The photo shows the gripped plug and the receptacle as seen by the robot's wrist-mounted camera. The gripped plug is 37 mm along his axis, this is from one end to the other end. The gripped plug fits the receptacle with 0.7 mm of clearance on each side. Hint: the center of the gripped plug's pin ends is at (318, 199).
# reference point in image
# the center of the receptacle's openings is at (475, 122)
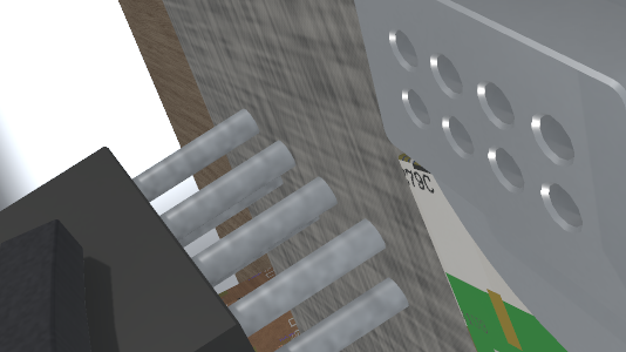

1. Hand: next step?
Tilt the gripped plug's rear end 6° toward the top of the picture and 3° nearer to the camera, pivoting on its leading end. Twist it 2° anticlockwise, as seen from its rear end. Then push it straight in.
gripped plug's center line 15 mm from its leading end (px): (194, 279)
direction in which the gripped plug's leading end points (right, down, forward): [0.85, -0.53, 0.06]
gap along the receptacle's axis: 18.4 mm
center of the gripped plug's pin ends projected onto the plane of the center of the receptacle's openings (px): (474, 120)
